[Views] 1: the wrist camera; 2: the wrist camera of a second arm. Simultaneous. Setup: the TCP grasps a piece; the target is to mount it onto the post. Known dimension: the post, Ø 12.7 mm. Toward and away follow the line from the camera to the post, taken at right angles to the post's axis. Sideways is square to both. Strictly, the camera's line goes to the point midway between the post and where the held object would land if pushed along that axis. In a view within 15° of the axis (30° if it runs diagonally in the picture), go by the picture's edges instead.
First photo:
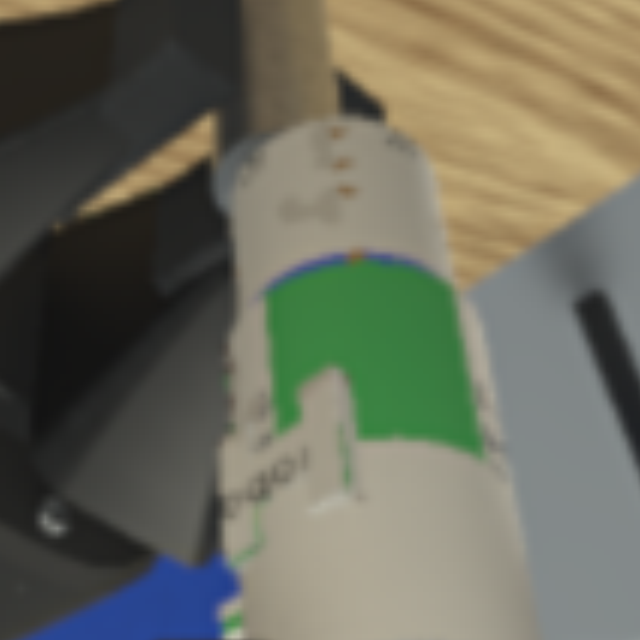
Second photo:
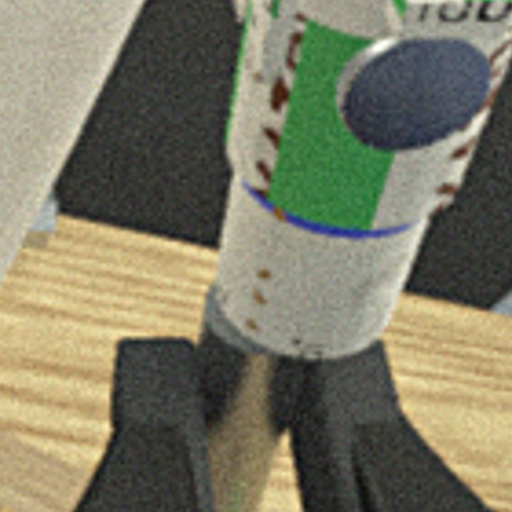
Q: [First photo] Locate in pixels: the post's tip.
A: [280, 182]
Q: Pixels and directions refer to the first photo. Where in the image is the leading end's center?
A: [332, 196]
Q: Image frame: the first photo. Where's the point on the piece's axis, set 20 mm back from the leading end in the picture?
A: [352, 348]
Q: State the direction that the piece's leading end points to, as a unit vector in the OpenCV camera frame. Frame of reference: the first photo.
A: [0.02, -0.78, 0.63]
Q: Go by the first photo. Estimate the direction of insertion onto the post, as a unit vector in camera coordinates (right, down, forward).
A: [0.02, -0.79, 0.62]
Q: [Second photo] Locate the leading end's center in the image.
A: [301, 292]
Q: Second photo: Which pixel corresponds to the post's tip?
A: [261, 310]
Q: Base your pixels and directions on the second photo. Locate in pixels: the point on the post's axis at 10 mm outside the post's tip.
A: [277, 247]
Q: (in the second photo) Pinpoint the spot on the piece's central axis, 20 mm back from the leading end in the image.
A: [339, 154]
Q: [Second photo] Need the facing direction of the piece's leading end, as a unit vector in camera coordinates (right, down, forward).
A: [0.00, 0.70, 0.72]
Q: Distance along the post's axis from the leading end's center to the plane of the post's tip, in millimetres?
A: 0 mm
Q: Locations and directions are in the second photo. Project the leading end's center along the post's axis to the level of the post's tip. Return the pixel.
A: [300, 294]
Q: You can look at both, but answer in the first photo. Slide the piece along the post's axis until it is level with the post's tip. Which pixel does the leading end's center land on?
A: [332, 194]
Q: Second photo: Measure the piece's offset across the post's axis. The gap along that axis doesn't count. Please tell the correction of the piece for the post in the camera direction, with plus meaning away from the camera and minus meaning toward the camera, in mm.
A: -4 mm
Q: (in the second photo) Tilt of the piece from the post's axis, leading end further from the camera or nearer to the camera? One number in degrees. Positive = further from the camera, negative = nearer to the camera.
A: -1
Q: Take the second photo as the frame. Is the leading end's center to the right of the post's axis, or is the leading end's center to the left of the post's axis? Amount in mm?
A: 4 mm right
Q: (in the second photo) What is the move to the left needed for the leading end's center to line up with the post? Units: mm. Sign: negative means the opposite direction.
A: 4
